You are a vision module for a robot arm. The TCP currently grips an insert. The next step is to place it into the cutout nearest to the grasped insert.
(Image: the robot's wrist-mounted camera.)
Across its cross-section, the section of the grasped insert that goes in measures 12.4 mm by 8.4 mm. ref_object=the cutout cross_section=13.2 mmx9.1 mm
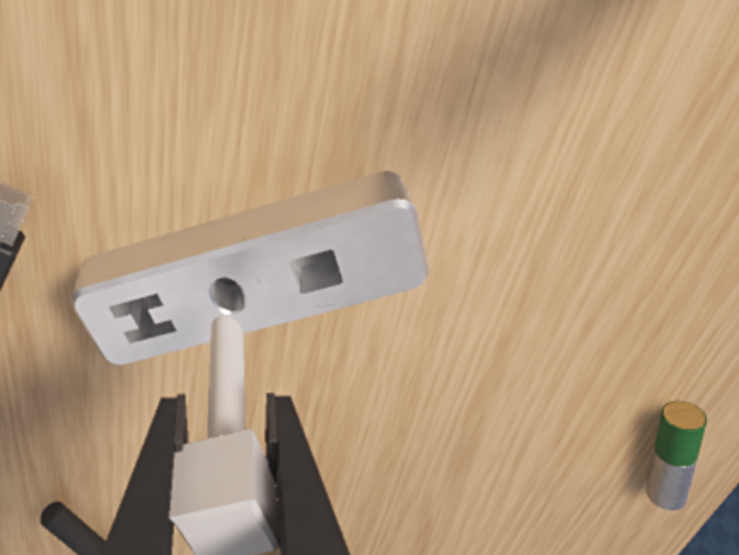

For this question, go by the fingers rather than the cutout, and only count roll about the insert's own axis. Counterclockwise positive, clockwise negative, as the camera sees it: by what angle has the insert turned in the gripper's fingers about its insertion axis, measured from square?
18°

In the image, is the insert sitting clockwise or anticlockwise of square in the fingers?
anticlockwise
